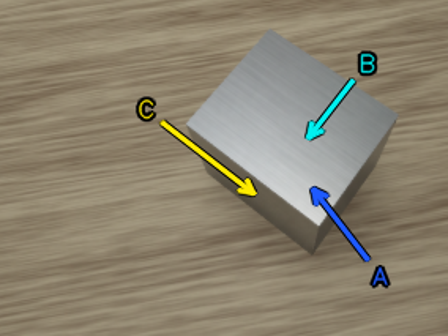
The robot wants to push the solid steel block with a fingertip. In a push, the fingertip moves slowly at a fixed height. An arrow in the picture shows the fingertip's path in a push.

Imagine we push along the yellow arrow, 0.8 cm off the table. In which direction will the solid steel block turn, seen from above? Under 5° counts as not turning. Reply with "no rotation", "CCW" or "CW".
CCW
